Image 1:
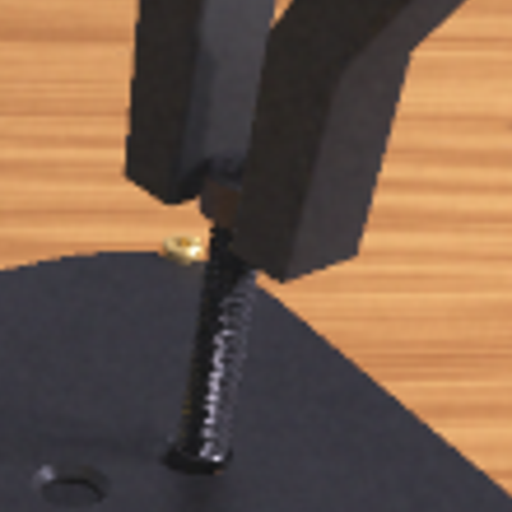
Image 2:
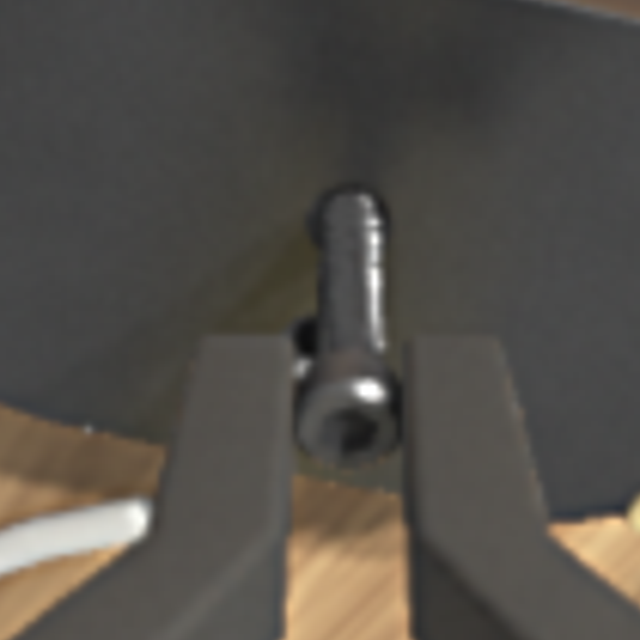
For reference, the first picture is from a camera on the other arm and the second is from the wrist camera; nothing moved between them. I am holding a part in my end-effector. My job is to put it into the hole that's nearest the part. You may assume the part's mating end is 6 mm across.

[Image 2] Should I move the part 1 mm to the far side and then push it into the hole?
Not yet. Swing the part's rear end 5° left, pivoting on its tip. Then make that move, and guide it straight in.
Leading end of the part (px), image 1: (201, 448)
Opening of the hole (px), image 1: (193, 454)
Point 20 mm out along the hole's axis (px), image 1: (207, 299)
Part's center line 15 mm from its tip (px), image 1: (219, 338)
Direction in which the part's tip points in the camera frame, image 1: [-0.11, 0.79, 0.60]
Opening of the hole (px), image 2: (348, 224)
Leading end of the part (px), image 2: (349, 216)
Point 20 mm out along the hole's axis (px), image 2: (330, 331)
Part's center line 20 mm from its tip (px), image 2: (348, 322)
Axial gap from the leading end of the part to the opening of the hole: 0 mm
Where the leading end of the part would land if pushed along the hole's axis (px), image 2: (349, 215)
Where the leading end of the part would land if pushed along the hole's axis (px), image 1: (201, 451)
